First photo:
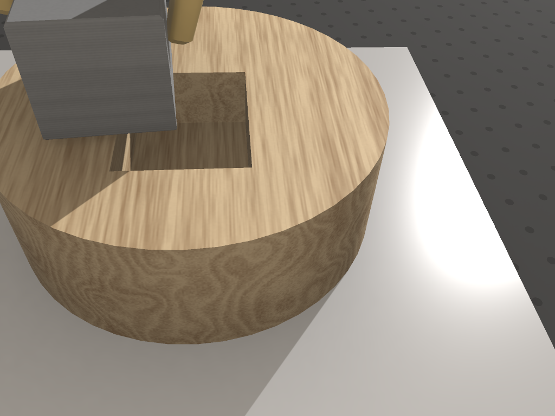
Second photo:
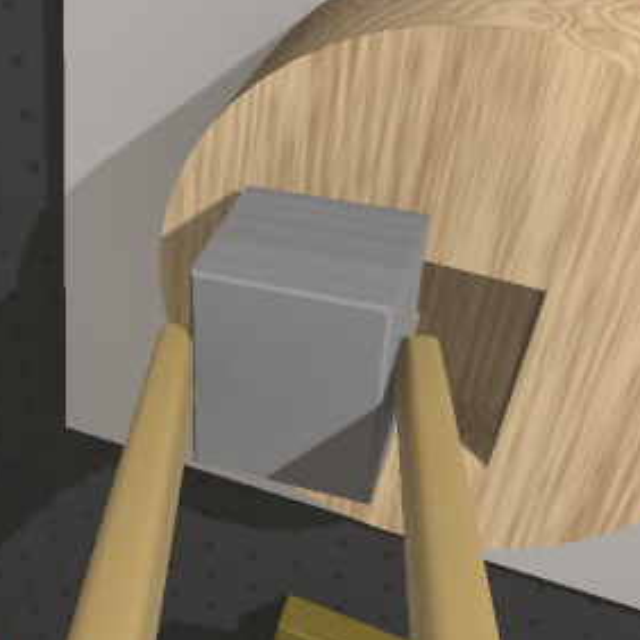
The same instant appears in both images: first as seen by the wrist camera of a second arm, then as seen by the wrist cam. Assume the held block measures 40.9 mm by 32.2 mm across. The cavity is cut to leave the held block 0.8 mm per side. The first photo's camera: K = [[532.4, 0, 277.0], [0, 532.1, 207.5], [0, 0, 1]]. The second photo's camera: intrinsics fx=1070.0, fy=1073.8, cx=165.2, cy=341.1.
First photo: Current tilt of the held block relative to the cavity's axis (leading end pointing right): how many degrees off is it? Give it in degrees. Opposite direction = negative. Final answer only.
0.0
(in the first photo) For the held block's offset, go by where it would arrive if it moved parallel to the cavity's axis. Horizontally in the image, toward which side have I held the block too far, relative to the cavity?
The left.
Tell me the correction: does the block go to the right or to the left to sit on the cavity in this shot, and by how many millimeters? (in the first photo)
To the right, 17.2 millimeters
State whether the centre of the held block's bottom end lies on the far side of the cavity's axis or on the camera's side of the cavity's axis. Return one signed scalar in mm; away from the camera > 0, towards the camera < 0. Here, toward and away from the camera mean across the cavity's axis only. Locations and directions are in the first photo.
13.3
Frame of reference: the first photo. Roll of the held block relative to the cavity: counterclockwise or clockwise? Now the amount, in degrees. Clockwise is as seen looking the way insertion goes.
5.1 deg counterclockwise
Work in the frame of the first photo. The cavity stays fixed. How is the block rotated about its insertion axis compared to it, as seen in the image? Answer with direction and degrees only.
counterclockwise 5.1 degrees
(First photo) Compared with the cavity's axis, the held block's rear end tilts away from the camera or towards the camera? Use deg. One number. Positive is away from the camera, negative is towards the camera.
0.0
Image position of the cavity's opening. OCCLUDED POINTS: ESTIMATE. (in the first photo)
[184, 116]
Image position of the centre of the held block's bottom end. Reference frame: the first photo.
[114, 90]
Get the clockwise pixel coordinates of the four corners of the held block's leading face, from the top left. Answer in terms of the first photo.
[63, 56], [169, 50], [174, 130], [47, 139]
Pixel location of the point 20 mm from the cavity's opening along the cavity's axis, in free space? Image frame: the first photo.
[177, 48]
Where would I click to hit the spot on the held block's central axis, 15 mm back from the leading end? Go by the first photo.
[104, 40]
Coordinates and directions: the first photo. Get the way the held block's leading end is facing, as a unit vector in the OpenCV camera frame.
[-0.04, 0.69, 0.72]
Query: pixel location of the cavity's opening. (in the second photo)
[423, 360]
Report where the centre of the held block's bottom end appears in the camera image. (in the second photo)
[329, 295]
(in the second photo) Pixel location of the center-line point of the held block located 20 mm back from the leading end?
[300, 357]
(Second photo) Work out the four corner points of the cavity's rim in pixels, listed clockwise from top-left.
[354, 242], [546, 291], [487, 468], [320, 419]
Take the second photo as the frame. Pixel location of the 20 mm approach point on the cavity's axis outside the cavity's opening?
[402, 427]
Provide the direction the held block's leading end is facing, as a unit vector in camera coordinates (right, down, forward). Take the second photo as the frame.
[0.37, -0.56, 0.74]
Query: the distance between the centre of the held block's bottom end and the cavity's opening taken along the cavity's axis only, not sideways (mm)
1.7
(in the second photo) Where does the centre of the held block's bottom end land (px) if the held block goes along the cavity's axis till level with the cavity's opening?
[332, 290]
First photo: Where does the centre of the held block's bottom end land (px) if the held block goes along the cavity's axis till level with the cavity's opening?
[115, 95]
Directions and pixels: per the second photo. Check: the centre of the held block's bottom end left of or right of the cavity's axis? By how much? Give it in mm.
20.4 mm left
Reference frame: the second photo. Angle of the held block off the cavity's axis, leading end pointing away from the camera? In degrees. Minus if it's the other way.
0.0
